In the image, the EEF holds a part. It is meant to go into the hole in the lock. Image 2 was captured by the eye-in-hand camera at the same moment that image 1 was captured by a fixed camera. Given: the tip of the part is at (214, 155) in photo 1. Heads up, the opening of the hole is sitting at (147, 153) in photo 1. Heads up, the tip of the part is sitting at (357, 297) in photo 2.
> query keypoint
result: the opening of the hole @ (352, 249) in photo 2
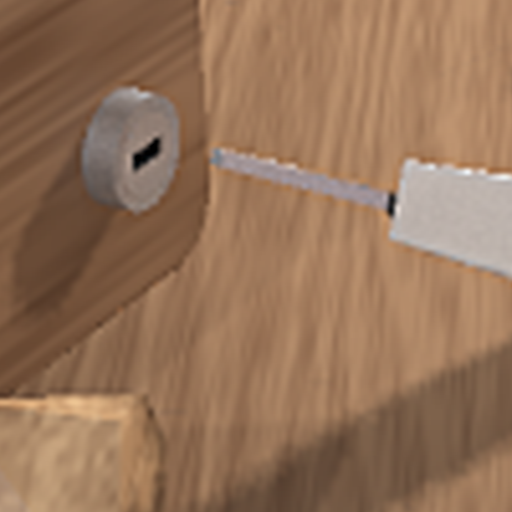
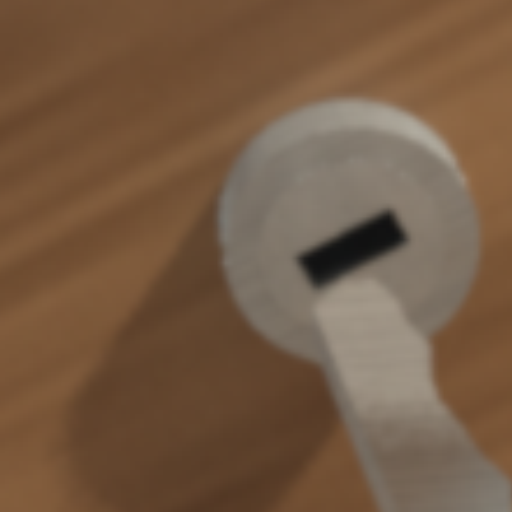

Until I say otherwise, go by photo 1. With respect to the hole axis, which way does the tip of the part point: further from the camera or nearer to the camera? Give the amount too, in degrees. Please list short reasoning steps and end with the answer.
Tip at (214, 155)
20 mm back along its center line: (336, 187)
If it were straight, that would be at (331, 182)
The difference has a component of 6.3 px further from the camera
At about 3.36 px/mm, that's 6.3 / 3.36 = 1.9 mm
Its tail end leans asin(1.9 / 20) = 5° that way, so its tip points nearer to the camera
=> nearer, 5 degrees
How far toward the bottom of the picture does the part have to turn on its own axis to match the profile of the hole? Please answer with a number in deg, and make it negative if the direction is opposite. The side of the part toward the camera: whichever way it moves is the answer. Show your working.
Across its tip, its midline runs from (212, 163) to (216, 147)
Matched to the hole, that would run from (214, 162) to (214, 148)
So it's rolled about 28° toward the top of the picture
=> 28
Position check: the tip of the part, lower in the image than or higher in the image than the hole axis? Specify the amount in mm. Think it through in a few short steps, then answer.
Tip at (214, 155), hole at (147, 153)
Gap along the axis ≈ 12.0 mm
Pushed straight in, it lands at (146, 140)
Its miss has a component of 13.1 px toward the top of the picture
Scale that way ≈ 6.81 px/mm
Offset = 13.1 / 6.81 = 1.9 mm
=> higher, 1.9 mm
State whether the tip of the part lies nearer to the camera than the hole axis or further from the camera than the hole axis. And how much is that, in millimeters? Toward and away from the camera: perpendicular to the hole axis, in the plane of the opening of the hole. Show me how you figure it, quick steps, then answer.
Photo 1: tip at (214, 155), hole at (147, 153)
Photo 2: tip at (357, 297), hole at (352, 249)
Let g be the gap along the axis, d the offset away from photo 1's camera, and s the offset downward in photo 1
s ≈ -1.9 mm
In photo 1 it looks 9.6 mm out along the axis: 0.85 g + 0.53 d = 9.6
In photo 2 it looks -0.5 mm across the axis (right is positive): 0.95 d - 0.3 s = -0.5
Solving: g = 12.0 mm, d = -1.1 mm
=> nearer, 1.1 mm
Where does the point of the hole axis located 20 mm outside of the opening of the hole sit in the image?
(261, 180)
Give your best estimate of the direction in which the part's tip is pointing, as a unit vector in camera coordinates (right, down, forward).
[-0.90, -0.18, 0.40]
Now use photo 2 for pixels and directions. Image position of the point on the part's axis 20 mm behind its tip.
(436, 467)
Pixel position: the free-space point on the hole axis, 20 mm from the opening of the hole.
(390, 386)
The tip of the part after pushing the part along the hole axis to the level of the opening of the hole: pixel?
(337, 222)
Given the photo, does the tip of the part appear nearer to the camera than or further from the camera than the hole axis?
nearer
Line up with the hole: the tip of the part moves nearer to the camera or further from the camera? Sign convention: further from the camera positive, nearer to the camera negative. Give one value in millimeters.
2.2
